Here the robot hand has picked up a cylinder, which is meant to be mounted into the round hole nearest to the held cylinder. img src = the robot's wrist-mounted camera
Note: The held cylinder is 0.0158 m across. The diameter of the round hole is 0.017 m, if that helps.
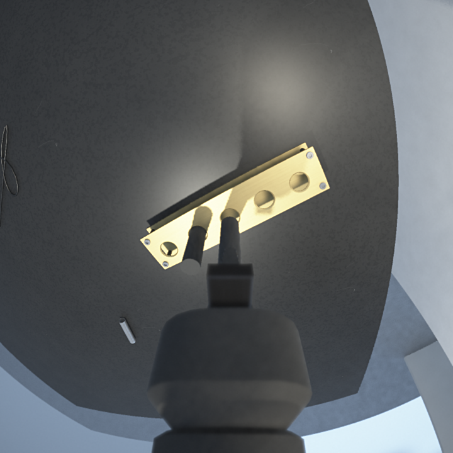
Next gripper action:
It's lined up and straight, so slide it straight in.
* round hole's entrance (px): (229, 218)
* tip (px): (229, 224)
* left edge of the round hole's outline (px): (220, 218)
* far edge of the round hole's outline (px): (229, 226)
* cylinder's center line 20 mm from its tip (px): (229, 236)
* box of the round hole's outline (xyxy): [220, 209, 239, 226]
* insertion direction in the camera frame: [0.01, -0.47, 0.88]
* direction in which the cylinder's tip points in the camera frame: [0.01, -0.47, 0.88]
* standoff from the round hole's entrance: 13.1 mm
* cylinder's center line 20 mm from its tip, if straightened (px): (229, 236)
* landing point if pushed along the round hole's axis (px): (229, 218)
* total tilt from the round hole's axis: 0°
